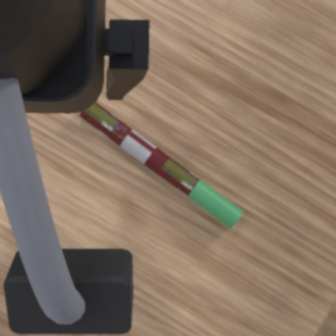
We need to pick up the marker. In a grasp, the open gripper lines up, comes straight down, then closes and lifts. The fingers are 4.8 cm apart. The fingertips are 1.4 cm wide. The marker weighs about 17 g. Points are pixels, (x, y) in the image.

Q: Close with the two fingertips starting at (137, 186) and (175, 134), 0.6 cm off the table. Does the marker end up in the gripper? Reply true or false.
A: true
